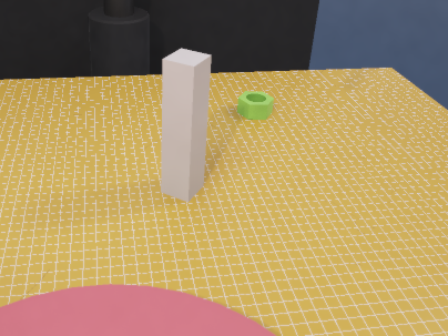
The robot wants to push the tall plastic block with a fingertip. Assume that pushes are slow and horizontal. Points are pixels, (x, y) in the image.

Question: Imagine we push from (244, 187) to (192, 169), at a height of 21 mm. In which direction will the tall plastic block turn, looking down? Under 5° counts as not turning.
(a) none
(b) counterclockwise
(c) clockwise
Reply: a
